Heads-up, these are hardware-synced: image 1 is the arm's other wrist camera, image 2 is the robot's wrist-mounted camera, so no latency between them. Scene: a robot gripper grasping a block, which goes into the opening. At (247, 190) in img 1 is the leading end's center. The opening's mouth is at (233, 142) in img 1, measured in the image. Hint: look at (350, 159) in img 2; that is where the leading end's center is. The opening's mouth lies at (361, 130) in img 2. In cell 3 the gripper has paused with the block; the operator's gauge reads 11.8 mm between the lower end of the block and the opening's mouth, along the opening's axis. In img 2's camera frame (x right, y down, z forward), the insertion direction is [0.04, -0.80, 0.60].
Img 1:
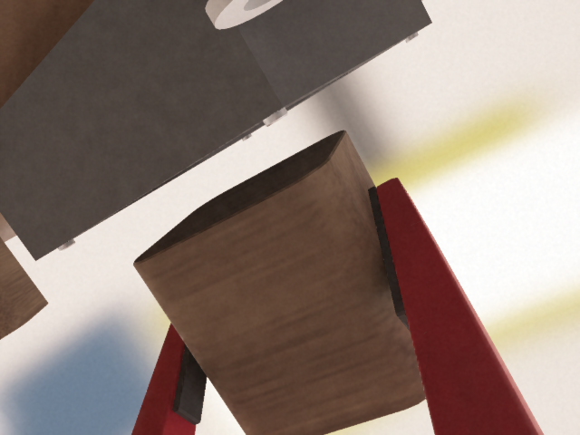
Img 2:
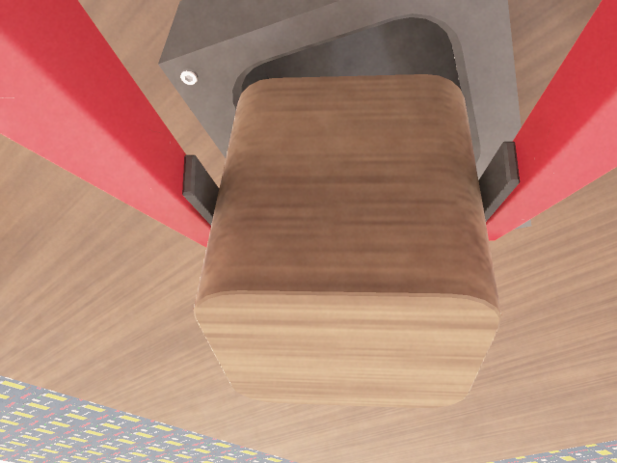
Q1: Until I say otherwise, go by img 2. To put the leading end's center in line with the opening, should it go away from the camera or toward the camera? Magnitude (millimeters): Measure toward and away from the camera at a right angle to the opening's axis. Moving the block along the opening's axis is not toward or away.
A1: away, 0.8 mm
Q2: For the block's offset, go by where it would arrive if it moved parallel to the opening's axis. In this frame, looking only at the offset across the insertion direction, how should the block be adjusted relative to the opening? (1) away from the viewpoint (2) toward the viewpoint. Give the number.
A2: 1
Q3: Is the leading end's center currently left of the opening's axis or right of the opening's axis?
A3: left
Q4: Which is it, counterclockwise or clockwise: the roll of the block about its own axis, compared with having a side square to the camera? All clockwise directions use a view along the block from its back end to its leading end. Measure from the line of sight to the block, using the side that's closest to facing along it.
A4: counterclockwise
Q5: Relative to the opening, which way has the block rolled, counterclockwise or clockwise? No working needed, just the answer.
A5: clockwise
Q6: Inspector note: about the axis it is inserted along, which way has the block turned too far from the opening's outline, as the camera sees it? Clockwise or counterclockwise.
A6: clockwise
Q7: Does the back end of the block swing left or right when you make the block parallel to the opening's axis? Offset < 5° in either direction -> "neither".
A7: neither
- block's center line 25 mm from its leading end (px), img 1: (296, 273)
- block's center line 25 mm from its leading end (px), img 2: (348, 239)
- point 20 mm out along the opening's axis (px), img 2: (363, 185)
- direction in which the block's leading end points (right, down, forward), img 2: [0.06, -0.80, 0.59]
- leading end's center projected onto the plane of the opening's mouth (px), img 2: (349, 128)
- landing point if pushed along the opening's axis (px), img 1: (221, 149)
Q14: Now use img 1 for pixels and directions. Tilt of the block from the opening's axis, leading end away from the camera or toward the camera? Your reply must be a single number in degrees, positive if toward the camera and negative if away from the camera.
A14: 1
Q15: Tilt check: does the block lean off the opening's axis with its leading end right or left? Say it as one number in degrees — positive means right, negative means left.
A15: 1
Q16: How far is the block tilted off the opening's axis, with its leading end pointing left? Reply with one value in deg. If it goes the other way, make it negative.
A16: -1
